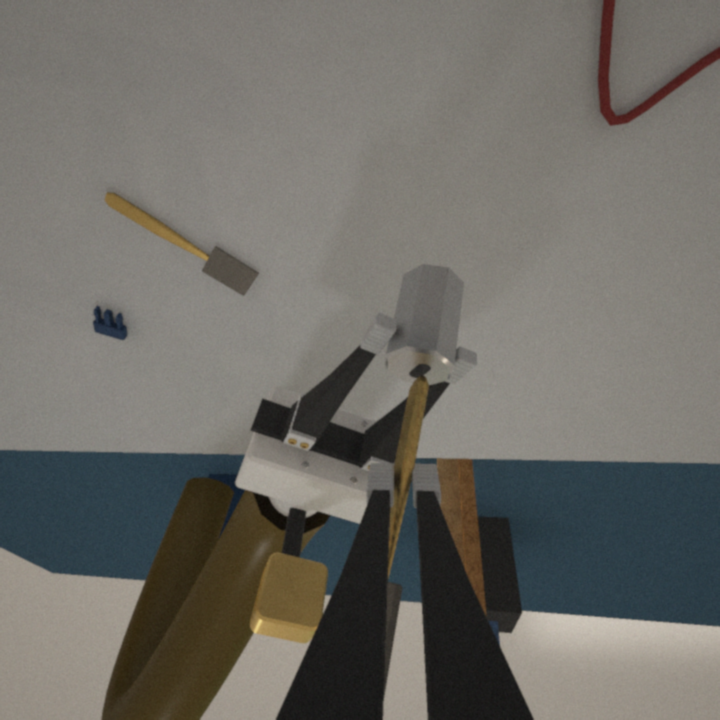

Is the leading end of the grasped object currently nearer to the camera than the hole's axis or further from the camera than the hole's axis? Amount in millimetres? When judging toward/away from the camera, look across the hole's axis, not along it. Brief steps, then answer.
Leading end at (420, 379), hole at (419, 371)
Gap along the axis ≈ 2.5 mm
Pushed straight in, it lands at (421, 374)
Its miss has a component of 3.0 px further from the camera
Scale that way ≈ 1.12 px/mm
Offset = 3.0 / 1.12 = 2.7 mm
Answer: further, 2.7 mm

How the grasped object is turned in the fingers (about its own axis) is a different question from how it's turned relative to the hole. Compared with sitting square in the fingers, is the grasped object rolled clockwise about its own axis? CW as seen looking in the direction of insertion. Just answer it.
yes

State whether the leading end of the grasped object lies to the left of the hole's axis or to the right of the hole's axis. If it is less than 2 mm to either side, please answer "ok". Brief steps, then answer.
Leading end at (420, 379), hole at (419, 371)
Gap along the axis ≈ 2.5 mm
Pushed straight in, it lands at (421, 374)
Its miss has a component of 2.2 px to the right
Scale that way ≈ 2.25 px/mm
Offset = 2.2 / 2.25 = 1.0 mm
Answer: ok
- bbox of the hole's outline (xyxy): [408, 363, 431, 378]
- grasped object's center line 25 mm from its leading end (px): (410, 430)
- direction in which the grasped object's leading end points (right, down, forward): [0.23, -0.86, 0.45]
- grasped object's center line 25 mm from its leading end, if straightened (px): (411, 430)
